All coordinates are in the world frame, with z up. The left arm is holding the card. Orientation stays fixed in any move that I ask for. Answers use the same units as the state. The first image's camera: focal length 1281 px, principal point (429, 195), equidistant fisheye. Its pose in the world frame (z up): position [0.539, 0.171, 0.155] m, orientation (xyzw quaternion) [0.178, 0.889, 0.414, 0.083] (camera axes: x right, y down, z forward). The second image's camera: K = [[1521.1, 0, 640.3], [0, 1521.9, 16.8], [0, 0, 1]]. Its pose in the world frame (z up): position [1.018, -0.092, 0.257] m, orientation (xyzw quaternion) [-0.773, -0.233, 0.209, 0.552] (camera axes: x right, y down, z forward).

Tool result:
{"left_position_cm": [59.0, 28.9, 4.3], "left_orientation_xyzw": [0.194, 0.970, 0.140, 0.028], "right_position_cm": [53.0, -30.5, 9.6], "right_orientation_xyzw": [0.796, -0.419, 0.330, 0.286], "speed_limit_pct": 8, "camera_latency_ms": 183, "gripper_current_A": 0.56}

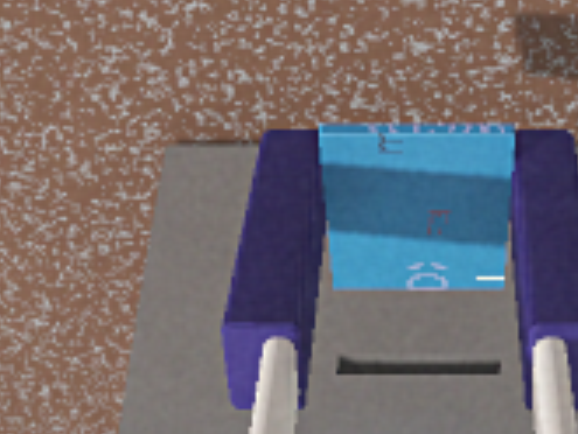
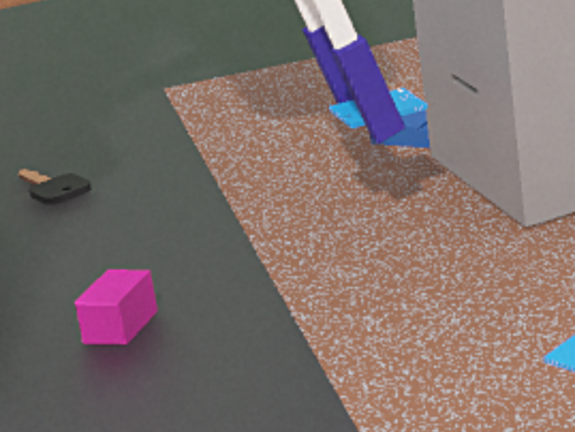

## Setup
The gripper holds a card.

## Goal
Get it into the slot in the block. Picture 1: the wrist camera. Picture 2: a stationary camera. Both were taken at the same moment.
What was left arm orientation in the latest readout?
[0.194, 0.970, 0.140, 0.028]
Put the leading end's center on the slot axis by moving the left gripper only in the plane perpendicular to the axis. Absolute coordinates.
[59.0, 28.9, 4.3]
